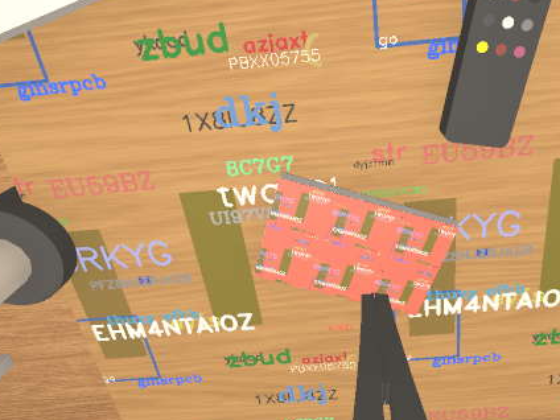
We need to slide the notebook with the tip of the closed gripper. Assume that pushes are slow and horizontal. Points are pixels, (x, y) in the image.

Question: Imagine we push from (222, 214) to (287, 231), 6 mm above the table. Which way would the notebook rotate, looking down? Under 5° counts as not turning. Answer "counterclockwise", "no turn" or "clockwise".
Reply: no turn
